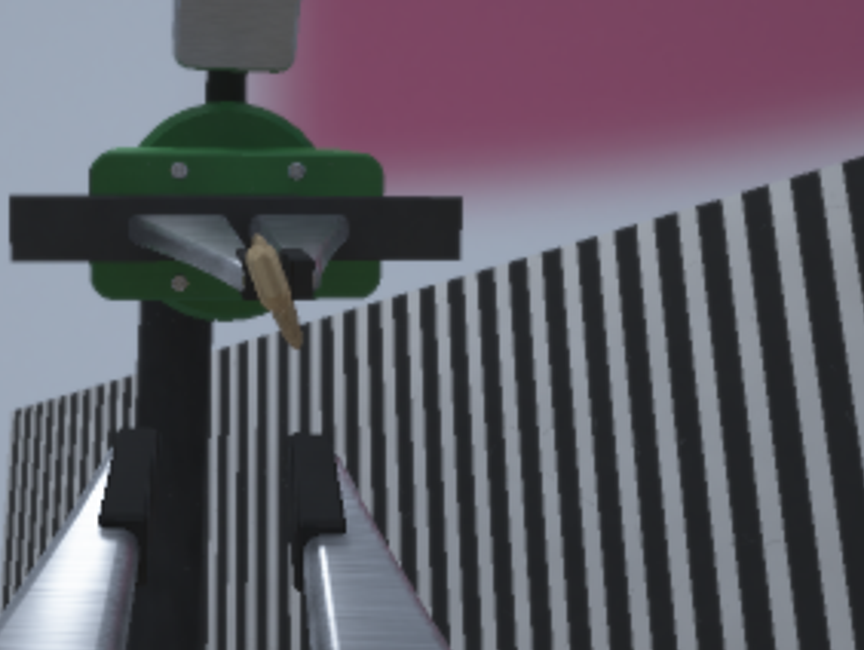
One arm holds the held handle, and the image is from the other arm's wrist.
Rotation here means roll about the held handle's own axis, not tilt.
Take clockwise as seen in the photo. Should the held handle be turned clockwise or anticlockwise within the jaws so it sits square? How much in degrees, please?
clockwise, 20°
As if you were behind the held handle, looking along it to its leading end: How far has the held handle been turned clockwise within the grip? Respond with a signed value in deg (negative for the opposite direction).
20
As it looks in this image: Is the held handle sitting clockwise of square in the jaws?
no
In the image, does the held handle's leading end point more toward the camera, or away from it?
toward
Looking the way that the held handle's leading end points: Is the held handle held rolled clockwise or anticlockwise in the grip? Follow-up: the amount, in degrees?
clockwise, 20°
